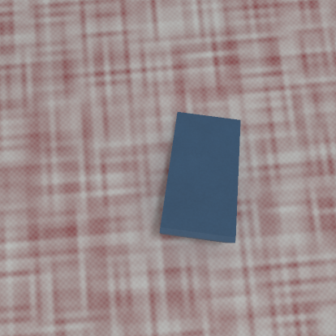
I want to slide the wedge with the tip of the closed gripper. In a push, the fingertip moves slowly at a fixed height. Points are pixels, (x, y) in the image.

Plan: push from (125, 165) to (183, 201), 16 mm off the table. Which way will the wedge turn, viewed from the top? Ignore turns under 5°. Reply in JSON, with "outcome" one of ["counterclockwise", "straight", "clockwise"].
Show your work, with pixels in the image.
In the image, it goes mostly right.
The center of mass is at (200, 190).
The push's line passes below the center of mass.
Pushing right, below the center of mass, turns it counterclockwise.
Answer: {"outcome": "counterclockwise"}
